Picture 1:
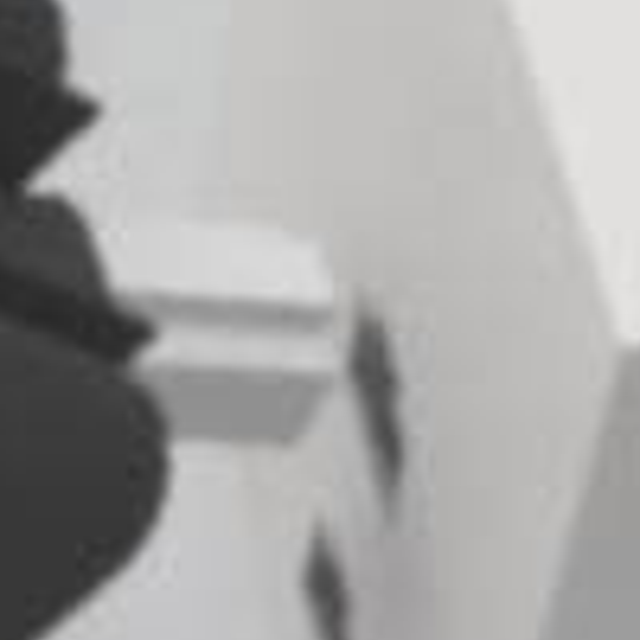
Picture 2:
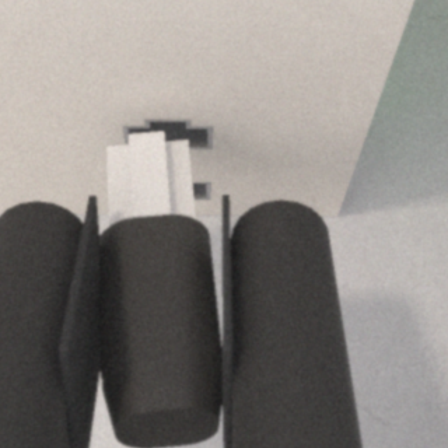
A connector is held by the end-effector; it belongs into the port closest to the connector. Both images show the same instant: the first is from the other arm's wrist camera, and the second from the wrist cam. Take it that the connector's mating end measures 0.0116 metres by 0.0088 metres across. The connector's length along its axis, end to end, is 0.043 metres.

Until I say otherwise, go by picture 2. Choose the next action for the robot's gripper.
Swing the connector's back end 4.3 deg left and 18.1 deg away from the camera, pivoting on its tip. Move the connector 3 mm right and 4 mm away from the camera. Then push it straight in.
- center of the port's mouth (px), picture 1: [375, 409]
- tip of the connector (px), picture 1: [292, 337]
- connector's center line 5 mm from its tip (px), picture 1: [218, 332]
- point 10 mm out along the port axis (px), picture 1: [212, 423]
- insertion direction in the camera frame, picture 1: [0.98, -0.08, 0.18]
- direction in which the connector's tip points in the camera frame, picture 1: [0.89, 0.04, 0.46]
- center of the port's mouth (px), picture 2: [168, 137]
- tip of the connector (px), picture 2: [148, 157]
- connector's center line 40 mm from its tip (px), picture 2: [165, 405]
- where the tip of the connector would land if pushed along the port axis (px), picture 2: [149, 125]
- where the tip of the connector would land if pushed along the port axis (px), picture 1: [376, 330]
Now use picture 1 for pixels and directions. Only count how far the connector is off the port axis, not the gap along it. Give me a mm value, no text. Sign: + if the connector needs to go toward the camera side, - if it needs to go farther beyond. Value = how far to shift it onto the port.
-2
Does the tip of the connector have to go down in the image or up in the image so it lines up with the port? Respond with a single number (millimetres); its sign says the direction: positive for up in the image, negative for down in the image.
-5
